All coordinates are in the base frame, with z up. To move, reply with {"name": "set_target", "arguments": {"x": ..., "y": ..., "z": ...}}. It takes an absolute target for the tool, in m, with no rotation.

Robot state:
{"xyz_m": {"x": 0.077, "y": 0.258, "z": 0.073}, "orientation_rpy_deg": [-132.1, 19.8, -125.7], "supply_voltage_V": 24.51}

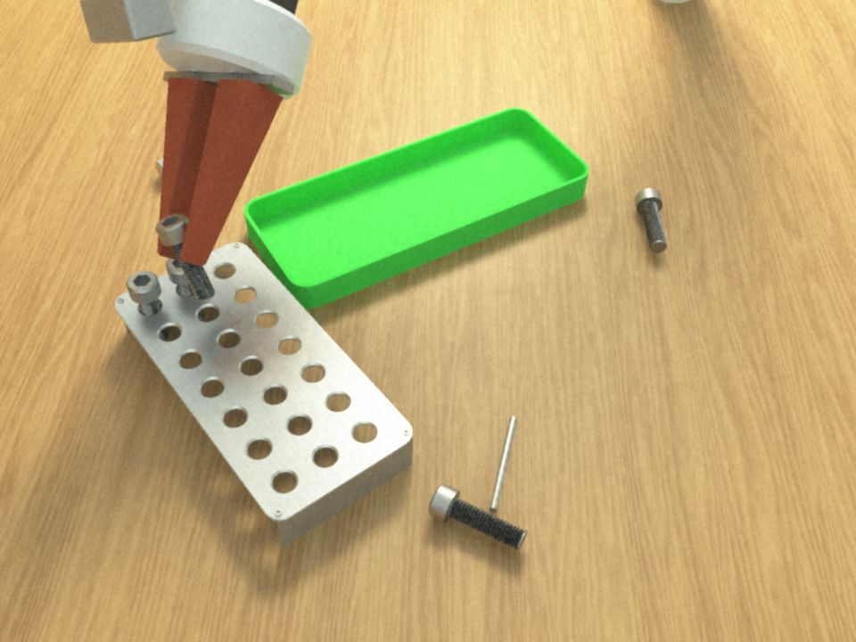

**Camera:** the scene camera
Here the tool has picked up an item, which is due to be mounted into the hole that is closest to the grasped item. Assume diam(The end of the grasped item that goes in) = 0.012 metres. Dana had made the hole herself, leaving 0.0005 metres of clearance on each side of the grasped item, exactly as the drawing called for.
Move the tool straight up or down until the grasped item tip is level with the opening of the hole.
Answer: {"name": "set_target", "arguments": {"x": 0.077, "y": 0.258, "z": 0.056}}

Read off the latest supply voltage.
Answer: 24.51 V

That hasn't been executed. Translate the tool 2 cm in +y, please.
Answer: {"name": "set_target", "arguments": {"x": 0.077, "y": 0.278, "z": 0.073}}
